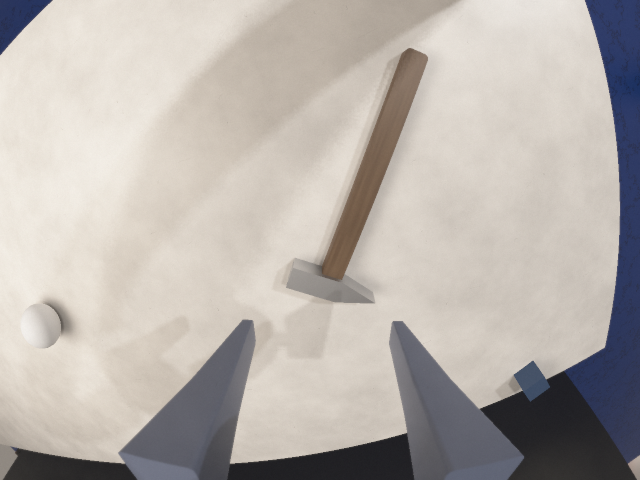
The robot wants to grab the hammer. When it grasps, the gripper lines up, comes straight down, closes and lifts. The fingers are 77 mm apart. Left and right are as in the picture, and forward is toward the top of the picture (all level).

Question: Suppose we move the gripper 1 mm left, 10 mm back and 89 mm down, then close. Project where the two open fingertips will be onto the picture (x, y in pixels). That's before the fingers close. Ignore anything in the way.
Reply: (274, 274) and (369, 275)

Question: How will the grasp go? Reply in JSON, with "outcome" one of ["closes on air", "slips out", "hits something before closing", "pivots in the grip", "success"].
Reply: {"outcome": "closes on air"}

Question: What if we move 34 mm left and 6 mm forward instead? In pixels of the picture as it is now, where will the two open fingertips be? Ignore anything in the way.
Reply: (197, 319) and (331, 324)

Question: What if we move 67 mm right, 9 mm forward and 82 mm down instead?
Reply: (359, 257) and (453, 257)

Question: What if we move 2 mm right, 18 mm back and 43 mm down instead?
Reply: (271, 314) and (380, 314)

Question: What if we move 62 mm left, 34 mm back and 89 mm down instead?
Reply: (208, 297) and (295, 300)

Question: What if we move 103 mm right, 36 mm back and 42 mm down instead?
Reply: (410, 334) and (500, 328)

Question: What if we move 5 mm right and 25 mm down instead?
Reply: (269, 307) and (391, 308)

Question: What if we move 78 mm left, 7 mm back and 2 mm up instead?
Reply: (138, 331) and (254, 342)
